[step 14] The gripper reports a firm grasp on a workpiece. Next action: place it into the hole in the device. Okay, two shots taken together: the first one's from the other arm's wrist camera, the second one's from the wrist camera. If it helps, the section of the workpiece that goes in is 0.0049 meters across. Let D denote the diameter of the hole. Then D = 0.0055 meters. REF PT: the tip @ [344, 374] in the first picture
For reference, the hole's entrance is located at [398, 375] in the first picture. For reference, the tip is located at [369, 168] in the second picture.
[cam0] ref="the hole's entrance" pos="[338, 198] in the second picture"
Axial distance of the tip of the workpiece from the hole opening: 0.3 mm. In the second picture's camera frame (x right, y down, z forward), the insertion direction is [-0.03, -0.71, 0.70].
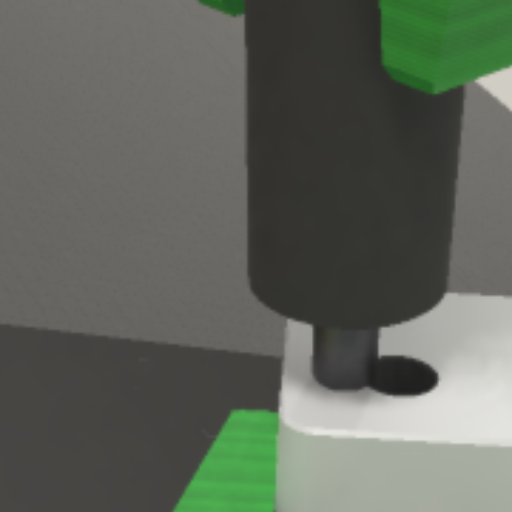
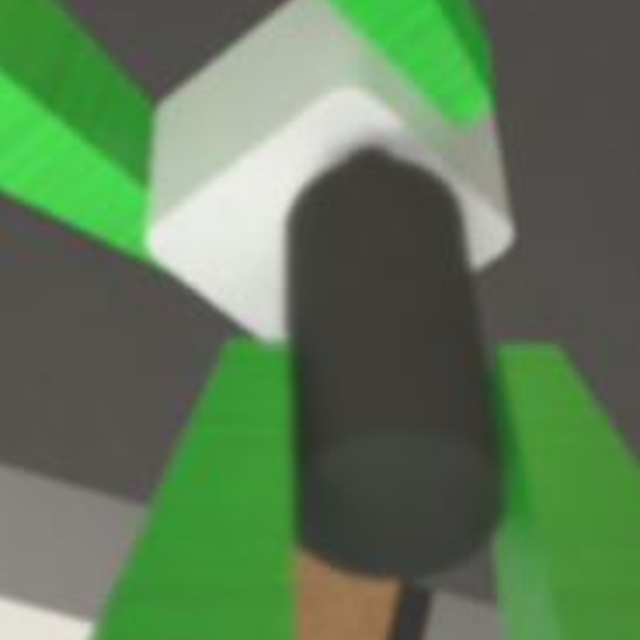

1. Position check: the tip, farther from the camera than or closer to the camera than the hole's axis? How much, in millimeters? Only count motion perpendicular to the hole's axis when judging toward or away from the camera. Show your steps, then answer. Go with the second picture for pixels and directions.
The second picture: tip at [369, 168], hole at [338, 198]
The first picture: tip at [344, 374], hole at [398, 375]
Let g be the gap along the axis, d the offset away from the second picture's camera, and s the offset to the right in the second picture
s ≈ 2.7 mm
In the second picture it looks -2.3 mm out along the axis: 0.64 g + 0.77 d - 0.01 s = -2.3
In the first picture it looks -0.3 mm out along the axis: 0.86 g + 0.43 d + 0.28 s = -0.3
Solving: g = 0.4 mm, d = -3.3 mm
Answer: closer, 3.3 mm
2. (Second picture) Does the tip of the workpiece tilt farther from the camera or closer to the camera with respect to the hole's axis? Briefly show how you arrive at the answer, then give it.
If it were straight, the workpiece would be seen about 39° from end-on
It's seen about 36° from end-on
Its tail end leans 39 - 36 = 3° closer to the camera, so its tip points farther from the camera
Answer: farther
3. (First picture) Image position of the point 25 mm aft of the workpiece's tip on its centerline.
[356, 46]
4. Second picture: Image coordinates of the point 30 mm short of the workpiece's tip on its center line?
[390, 427]
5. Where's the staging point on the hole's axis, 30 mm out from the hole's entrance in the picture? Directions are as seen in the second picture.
[352, 473]
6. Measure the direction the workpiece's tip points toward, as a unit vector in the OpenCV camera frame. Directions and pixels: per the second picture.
[-0.03, -0.68, 0.74]
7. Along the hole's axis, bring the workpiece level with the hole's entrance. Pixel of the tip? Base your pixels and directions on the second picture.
[369, 166]
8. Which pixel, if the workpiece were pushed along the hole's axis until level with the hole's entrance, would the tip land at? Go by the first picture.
[344, 377]
